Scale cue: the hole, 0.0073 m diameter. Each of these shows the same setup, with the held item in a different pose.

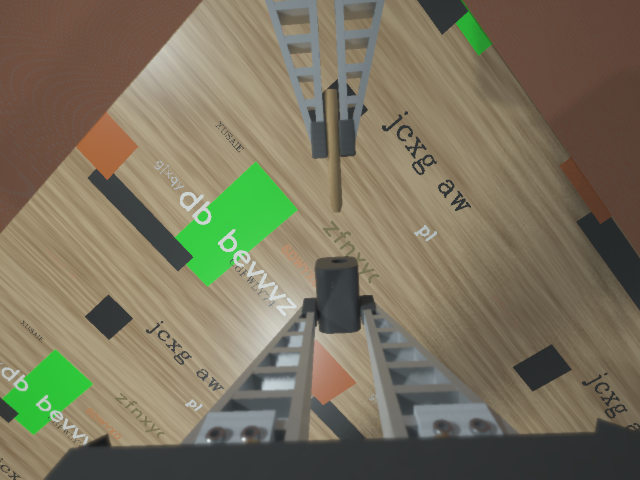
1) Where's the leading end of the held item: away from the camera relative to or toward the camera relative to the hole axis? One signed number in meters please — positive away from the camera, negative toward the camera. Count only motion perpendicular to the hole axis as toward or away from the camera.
0.0000
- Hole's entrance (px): [339, 260]
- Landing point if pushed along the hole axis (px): [339, 260]
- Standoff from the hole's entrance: 0.0229 m

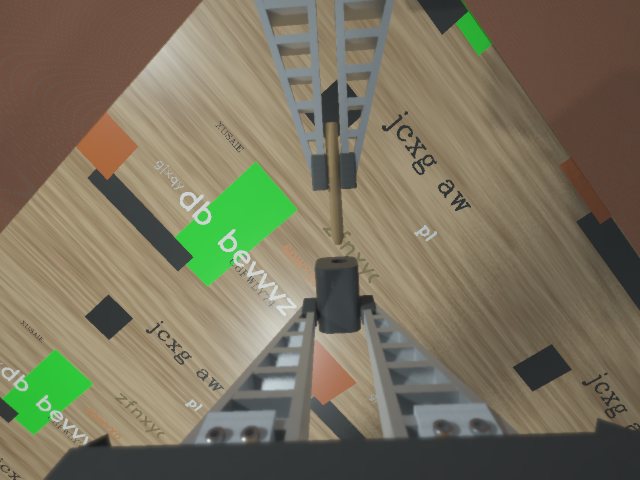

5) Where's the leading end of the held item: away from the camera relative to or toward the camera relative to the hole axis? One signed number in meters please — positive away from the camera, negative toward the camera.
-0.0047
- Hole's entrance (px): [339, 260]
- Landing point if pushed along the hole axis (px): [339, 263]
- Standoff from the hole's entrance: 0.0089 m

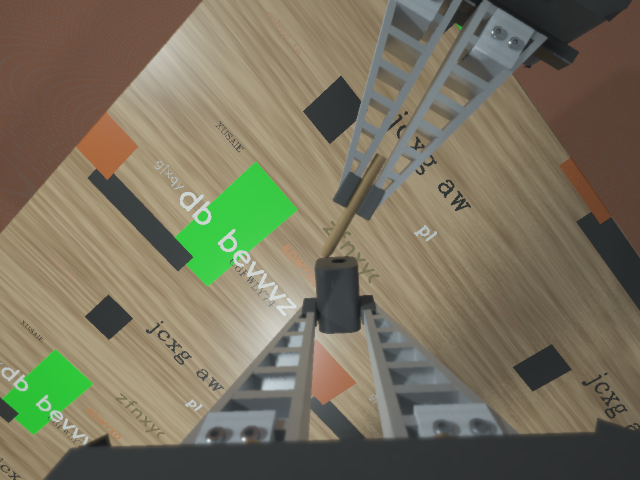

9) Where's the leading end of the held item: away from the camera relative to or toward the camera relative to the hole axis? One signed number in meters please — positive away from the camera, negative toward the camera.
+0.0002
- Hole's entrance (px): [339, 260]
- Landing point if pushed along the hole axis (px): [324, 261]
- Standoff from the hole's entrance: 0.0024 m

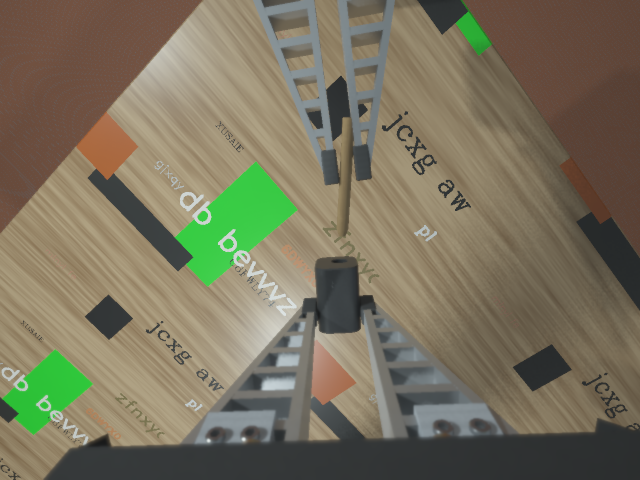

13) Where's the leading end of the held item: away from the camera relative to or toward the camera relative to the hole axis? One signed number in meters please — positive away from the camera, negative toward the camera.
+0.0016
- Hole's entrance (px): [339, 260]
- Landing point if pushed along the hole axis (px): [343, 259]
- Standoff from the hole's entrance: 0.0116 m

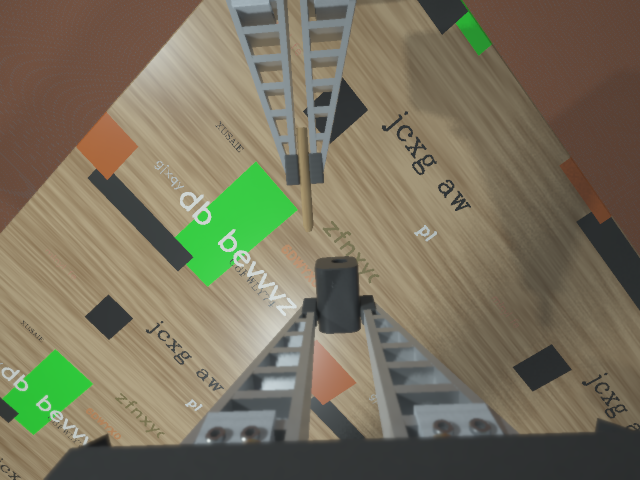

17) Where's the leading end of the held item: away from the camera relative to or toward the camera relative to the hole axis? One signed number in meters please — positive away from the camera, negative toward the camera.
+0.0227
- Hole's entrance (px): [339, 260]
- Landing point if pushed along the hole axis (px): [310, 252]
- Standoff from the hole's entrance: 0.0113 m

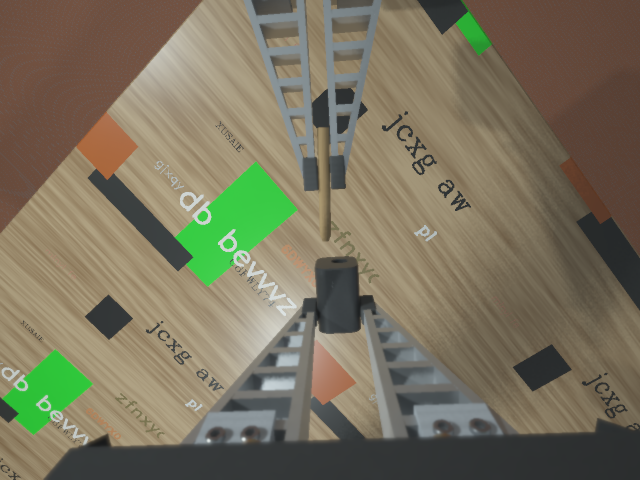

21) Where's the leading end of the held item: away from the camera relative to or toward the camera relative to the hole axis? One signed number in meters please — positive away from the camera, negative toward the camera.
+0.0070
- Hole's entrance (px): [339, 260]
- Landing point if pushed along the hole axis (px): [326, 258]
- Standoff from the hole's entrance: 0.0085 m

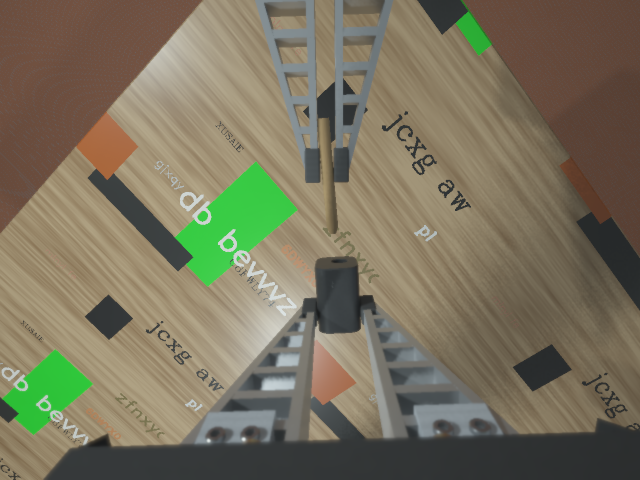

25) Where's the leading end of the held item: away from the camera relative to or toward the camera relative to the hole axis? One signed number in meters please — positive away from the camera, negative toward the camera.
+0.0066
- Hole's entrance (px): [339, 260]
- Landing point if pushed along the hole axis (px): [334, 257]
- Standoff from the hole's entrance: 0.0122 m

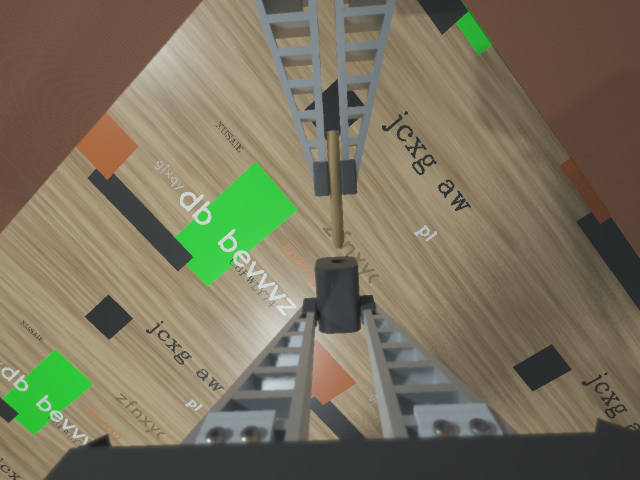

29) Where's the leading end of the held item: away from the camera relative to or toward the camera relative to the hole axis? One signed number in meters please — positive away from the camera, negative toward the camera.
+0.0007
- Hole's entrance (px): [339, 260]
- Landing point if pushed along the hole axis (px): [339, 260]
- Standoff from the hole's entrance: 0.0061 m
